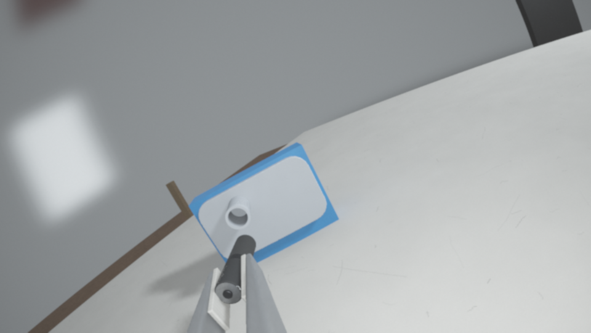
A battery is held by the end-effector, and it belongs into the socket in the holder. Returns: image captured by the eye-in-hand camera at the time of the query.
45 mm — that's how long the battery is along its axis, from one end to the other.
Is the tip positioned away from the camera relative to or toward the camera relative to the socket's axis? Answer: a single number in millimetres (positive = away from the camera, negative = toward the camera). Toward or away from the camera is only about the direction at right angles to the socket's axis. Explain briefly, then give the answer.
Tip at (246, 243), socket at (237, 217)
Gap along the axis ≈ 24.1 mm
Pushed straight in, it lands at (246, 226)
Its miss has a component of 7.8 px away from the camera
Scale that way ≈ 1.61 px/mm
Offset = 7.8 / 1.61 = 4.8 mm
So: 4.8

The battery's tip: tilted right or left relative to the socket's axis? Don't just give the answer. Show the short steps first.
Tip at (246, 243)
30 mm back along its center line: (234, 274)
If it were straight, that would be at (245, 274)
The difference has a component of 10.1 px left
At about 2.46 px/mm, that's 10.1 / 2.46 = 4.1 mm
Its tail end leans asin(4.1 / 30) = 8° that way, so its tip points right
So: right

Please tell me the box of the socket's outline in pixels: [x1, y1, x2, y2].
[227, 208, 247, 227]

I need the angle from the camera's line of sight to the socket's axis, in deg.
20°

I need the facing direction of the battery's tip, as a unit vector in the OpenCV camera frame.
[-0.01, -0.16, 0.99]
